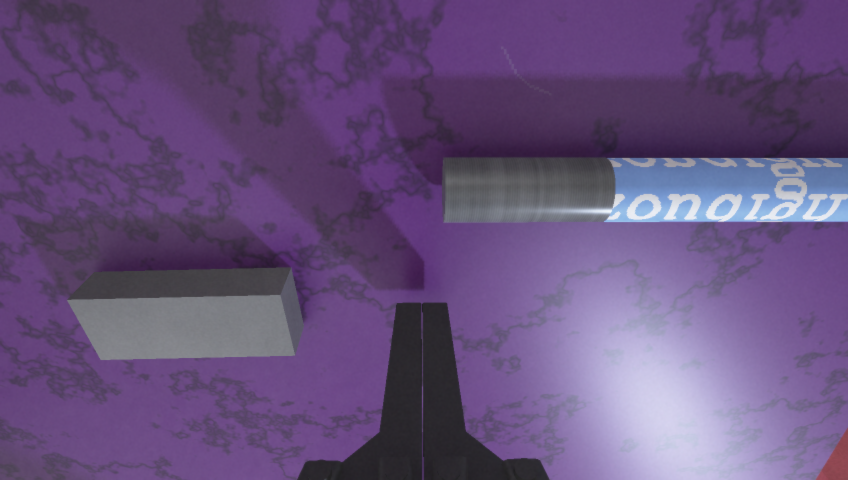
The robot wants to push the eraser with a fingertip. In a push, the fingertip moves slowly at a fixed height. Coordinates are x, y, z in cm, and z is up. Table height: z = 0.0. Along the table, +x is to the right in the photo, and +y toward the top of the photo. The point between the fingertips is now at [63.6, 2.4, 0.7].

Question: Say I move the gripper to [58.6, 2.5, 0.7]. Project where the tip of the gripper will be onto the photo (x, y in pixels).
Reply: [258, 316]

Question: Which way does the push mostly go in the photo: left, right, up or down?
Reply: left

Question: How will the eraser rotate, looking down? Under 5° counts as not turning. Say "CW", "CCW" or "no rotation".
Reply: no rotation

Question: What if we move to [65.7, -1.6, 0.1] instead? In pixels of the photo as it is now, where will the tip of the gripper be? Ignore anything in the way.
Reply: [482, 388]

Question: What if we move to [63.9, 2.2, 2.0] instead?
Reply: [435, 351]

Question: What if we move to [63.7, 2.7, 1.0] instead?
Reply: [428, 313]
